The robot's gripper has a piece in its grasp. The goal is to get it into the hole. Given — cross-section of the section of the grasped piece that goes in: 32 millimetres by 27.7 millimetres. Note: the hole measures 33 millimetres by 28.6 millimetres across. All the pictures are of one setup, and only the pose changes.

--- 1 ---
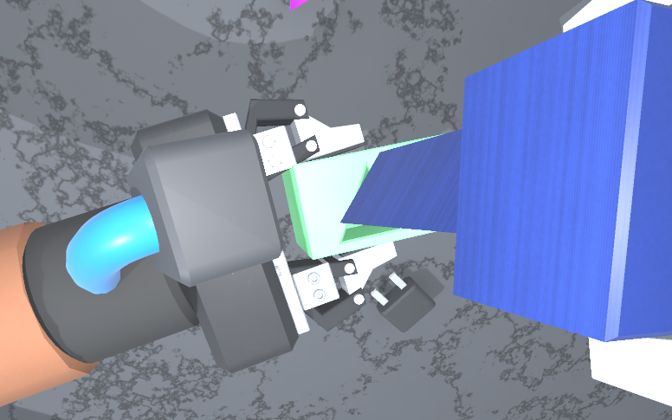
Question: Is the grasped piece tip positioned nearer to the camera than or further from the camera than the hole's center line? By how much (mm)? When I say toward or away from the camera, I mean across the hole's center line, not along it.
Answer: 2.4 mm nearer
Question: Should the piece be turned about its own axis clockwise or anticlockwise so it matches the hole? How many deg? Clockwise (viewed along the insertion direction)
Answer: 13° anticlockwise
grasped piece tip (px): (378, 199)
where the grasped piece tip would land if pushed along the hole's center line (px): (371, 199)

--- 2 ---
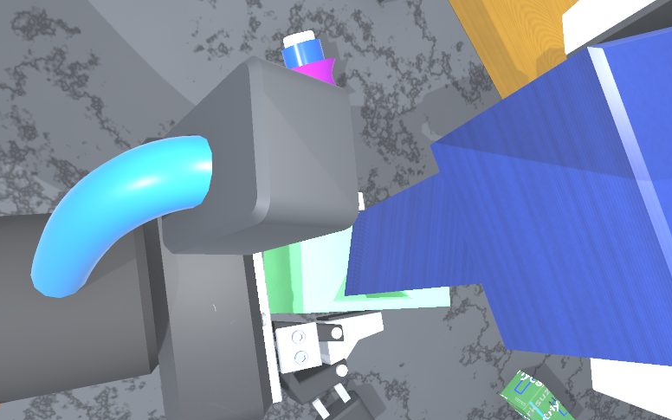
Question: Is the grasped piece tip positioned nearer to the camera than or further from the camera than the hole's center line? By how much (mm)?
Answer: 2.3 mm nearer
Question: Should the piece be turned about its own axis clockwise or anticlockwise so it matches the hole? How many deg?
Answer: 19° clockwise
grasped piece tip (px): (370, 259)
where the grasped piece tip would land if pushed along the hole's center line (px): (365, 260)
